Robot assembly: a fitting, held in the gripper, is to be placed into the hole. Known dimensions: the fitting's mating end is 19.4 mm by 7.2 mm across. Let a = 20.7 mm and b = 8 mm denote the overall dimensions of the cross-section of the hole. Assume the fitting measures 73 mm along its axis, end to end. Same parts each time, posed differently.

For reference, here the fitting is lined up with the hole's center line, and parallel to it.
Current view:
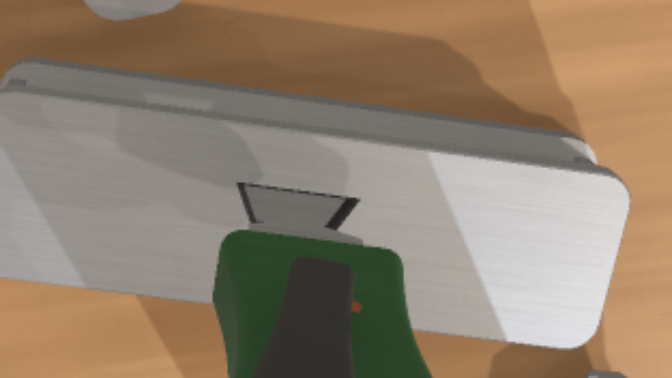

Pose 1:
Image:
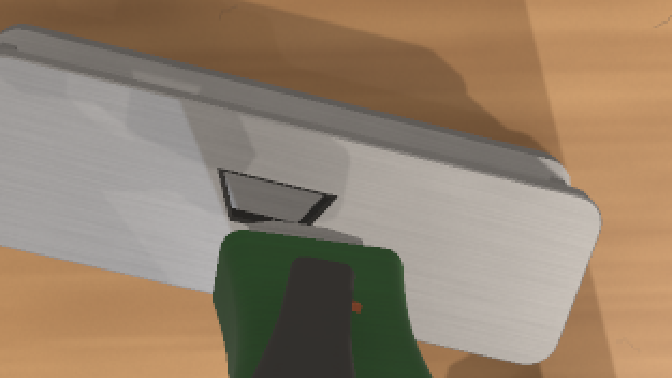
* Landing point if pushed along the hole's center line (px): [293, 210]
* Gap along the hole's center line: 11.1 mm
